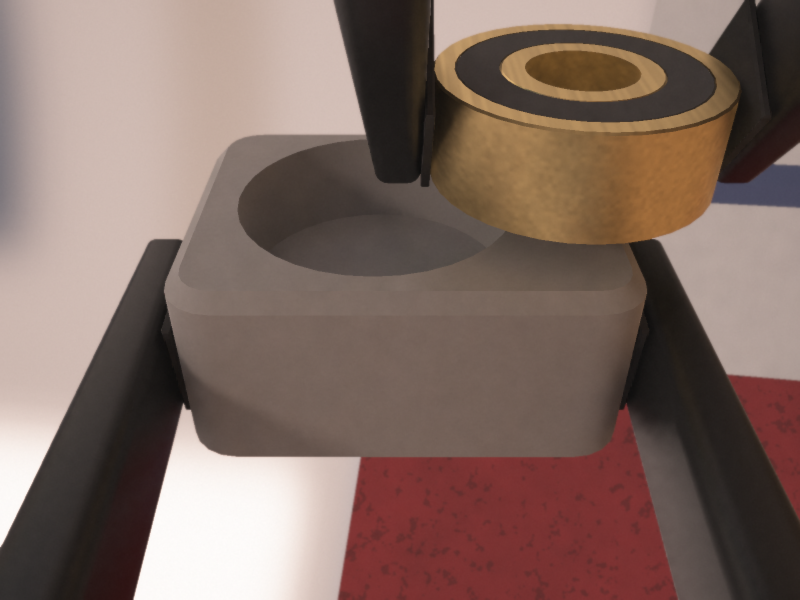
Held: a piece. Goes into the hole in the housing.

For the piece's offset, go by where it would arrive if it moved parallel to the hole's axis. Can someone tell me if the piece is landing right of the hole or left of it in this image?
It's landing right of it.
